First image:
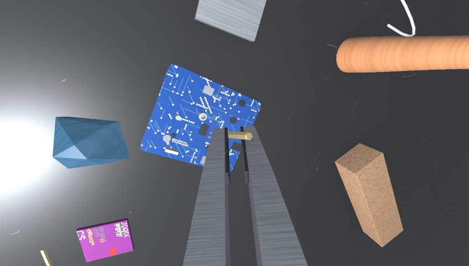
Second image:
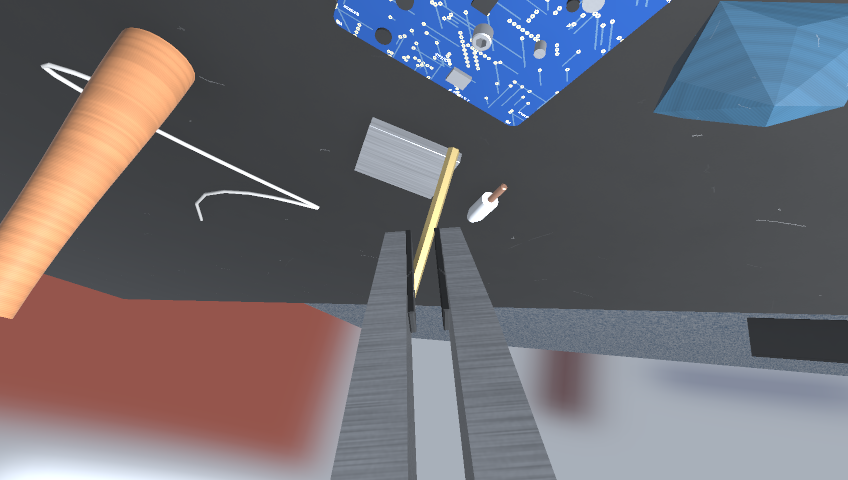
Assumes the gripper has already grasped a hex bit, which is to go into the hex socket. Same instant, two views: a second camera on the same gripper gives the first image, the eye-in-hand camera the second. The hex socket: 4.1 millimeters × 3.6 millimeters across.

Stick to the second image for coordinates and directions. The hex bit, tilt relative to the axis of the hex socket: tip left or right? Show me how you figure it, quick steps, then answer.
Tip at [454, 149]
30 mm back along its center line: [425, 244]
If it were straight, that would be at [433, 238]
The difference has a component of 7.1 px left
At about 3.6 px/mm, that's 7.1 / 3.6 = 2.0 mm
Its tail end leans asin(2.0 / 30) = 4° that way, so its tip points right
=> Right
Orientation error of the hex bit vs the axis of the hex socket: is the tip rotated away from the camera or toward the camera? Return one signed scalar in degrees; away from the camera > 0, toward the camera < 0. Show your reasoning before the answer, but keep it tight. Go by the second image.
If it were straight, the hex bit would be seen about 52° from end-on
It's seen about 69° from end-on
Its tail end leans 69 - 52 = 17° away from the camera, so its tip points toward the camera
=> -17
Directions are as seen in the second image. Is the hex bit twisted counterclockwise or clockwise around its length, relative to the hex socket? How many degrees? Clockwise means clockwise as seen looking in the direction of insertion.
Counterclockwise, 5 degrees
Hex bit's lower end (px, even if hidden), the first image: [217, 133]
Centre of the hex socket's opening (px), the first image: [203, 116]
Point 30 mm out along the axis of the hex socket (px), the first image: [210, 126]
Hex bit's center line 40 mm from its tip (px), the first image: [241, 135]
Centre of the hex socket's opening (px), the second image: [481, 42]
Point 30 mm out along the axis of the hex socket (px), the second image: [466, 107]
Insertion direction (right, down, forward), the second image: [0.22, -0.89, 0.41]
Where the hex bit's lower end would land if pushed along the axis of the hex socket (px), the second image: [478, 42]
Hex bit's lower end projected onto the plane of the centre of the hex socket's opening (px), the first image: [204, 116]
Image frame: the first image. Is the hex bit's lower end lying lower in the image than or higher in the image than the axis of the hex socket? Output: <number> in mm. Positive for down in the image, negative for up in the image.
-0.1
